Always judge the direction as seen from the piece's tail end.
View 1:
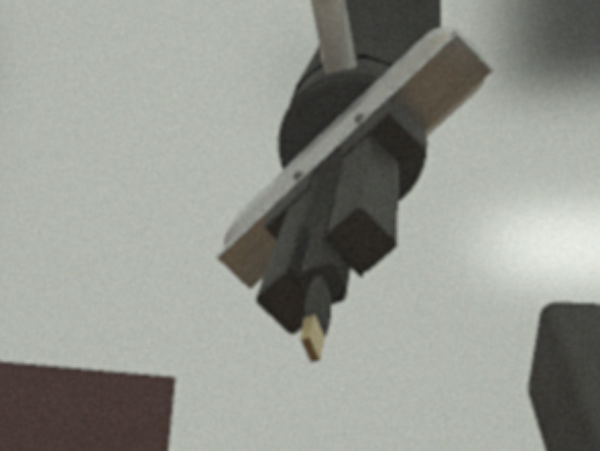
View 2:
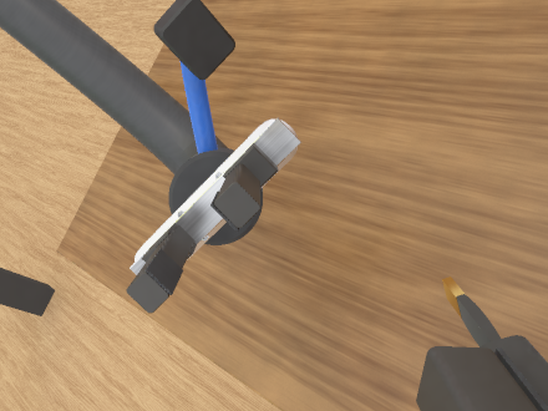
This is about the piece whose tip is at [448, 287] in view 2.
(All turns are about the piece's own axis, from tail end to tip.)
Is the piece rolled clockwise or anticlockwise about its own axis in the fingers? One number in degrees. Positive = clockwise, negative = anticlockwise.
-23
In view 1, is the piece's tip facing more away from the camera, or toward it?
toward
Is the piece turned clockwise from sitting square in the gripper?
no
